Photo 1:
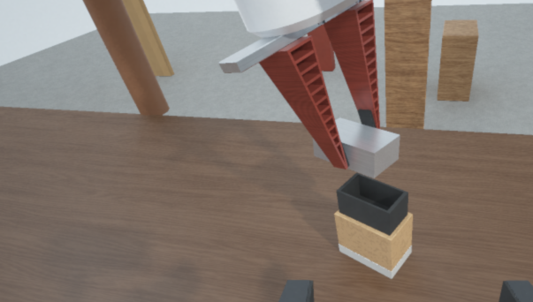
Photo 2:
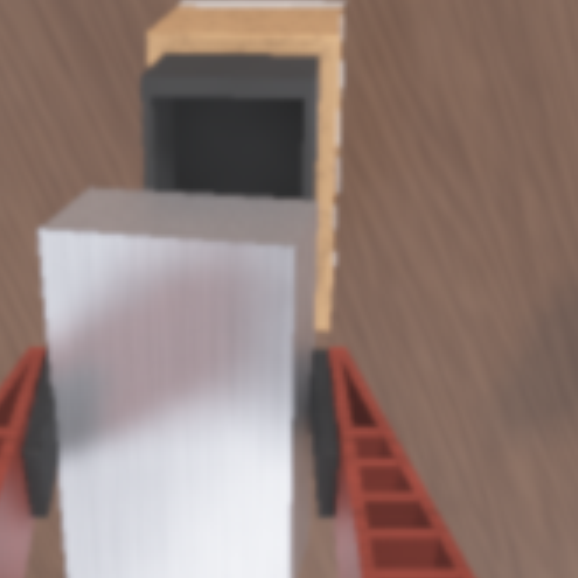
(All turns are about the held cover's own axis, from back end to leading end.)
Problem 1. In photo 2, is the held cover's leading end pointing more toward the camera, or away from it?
away
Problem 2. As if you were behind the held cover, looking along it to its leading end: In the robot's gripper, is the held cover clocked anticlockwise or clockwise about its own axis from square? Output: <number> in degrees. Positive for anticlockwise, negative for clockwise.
0
